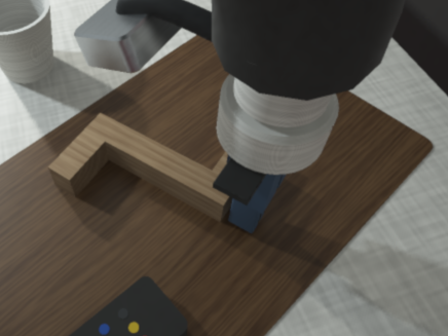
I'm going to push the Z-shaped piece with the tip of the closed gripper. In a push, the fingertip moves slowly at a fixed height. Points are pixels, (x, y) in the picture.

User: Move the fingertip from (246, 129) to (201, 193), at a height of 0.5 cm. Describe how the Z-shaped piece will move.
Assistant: It slides, and turns clockwise by about 30° (seen from above).

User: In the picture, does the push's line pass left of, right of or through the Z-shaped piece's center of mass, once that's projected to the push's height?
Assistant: Right of it

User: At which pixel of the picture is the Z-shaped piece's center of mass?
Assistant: (157, 164)

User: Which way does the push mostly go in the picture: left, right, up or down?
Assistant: down
